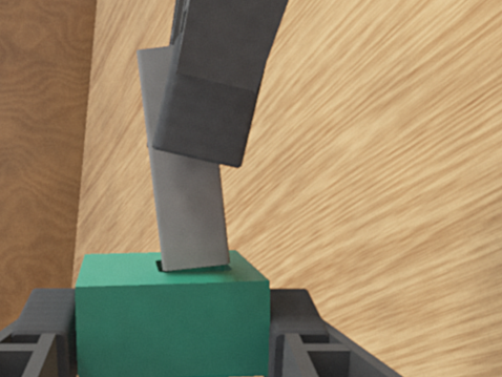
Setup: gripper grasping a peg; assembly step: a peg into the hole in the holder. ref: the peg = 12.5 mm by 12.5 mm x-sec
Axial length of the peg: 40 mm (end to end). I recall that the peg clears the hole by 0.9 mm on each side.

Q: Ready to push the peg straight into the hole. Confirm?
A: Not yet. Tilt the peg's back end 5.8° right, pivoting on its tip. Turn it 6.4° counterclockwise, as seen from its back end. Move the peg 0.1 cm left and 0.4 cm away from the camera. Then slide it straight in.
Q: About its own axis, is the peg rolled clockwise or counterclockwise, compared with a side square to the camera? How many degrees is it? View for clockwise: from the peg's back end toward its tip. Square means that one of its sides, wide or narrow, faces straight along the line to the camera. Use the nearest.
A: Clockwise, 0.9°
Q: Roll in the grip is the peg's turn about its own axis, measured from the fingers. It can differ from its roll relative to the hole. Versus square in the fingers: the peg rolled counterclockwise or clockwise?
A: Clockwise
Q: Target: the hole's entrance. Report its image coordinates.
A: [192, 265]
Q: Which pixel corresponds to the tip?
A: [196, 261]
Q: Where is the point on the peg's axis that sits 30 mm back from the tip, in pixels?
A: [178, 103]
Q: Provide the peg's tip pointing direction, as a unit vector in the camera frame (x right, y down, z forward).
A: [0.12, 0.98, 0.14]
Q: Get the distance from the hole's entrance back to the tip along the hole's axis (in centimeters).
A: 0.2 cm
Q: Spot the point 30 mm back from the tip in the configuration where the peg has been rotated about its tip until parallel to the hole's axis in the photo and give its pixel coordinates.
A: [194, 102]
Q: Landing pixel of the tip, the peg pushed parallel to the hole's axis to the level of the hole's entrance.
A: [196, 269]
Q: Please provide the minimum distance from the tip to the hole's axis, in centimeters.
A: 0.4 cm
